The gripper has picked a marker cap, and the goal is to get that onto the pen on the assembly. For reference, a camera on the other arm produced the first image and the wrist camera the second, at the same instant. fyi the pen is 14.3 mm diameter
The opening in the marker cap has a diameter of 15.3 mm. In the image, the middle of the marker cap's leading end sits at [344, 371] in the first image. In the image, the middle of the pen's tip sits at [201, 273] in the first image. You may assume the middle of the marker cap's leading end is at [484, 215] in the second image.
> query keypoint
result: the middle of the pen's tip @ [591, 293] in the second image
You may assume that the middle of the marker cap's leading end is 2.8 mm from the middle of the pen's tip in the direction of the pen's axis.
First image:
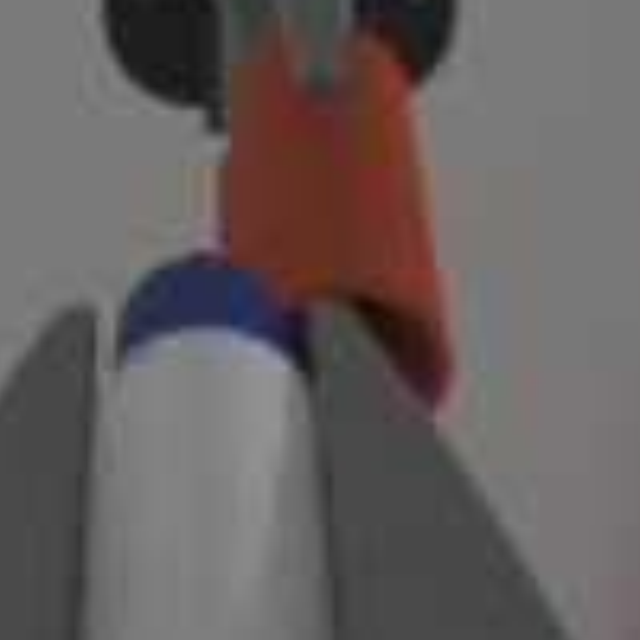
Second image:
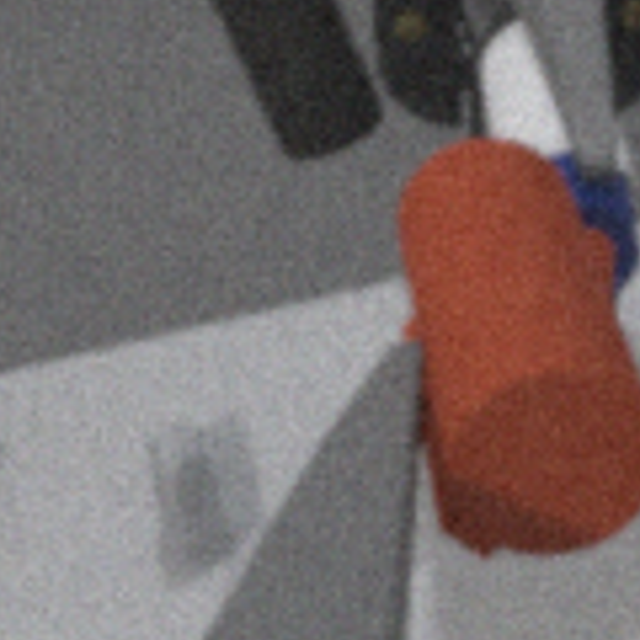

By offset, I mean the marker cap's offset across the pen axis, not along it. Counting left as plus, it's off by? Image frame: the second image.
9.6 mm
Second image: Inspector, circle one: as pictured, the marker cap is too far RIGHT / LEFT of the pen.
Left
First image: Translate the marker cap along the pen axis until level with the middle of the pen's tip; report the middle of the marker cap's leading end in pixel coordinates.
[346, 390]
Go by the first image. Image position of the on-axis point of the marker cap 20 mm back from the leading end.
[330, 234]
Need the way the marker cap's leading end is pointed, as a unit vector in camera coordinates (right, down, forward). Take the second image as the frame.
[-0.15, -0.39, 0.91]
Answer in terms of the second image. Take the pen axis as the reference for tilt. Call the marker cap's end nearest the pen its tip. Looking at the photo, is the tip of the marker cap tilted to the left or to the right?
To the left.
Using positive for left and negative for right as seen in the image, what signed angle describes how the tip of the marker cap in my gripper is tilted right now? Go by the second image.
4°
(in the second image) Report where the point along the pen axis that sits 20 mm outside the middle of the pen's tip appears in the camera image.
[616, 399]
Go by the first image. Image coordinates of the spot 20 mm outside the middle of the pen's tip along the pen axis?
[199, 153]
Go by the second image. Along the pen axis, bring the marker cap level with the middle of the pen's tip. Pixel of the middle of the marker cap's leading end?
[482, 203]
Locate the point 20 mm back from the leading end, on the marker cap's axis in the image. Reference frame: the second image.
[513, 316]
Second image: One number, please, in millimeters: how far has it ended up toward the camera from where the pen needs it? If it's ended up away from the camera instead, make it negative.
+13.2 mm
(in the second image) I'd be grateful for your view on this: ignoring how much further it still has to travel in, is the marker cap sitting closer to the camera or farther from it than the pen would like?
closer
